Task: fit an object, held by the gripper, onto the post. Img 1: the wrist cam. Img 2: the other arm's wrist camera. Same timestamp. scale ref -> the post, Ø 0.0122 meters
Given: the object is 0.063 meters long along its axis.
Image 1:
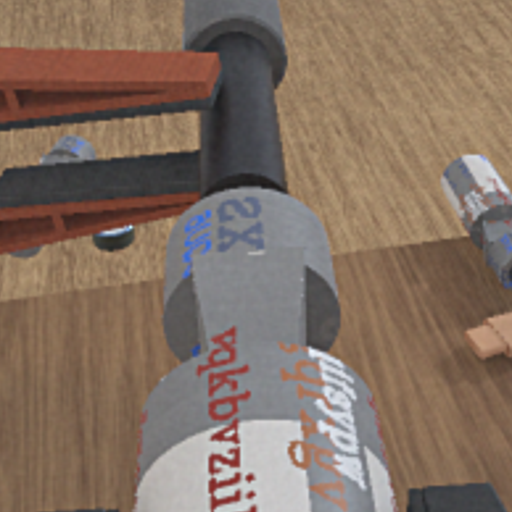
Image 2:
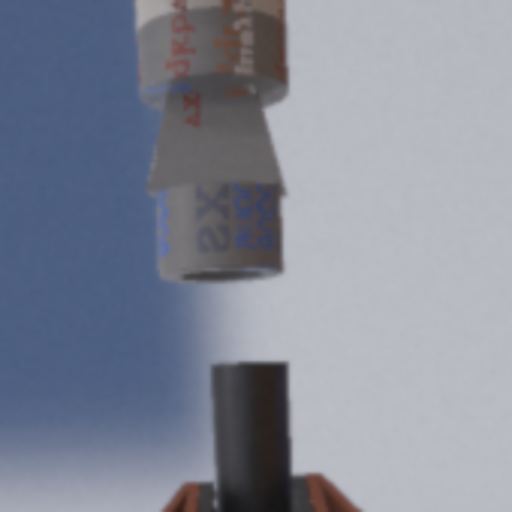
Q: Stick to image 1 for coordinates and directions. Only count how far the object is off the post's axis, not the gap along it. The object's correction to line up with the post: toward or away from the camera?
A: Away

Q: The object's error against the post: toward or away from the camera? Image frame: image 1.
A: Toward
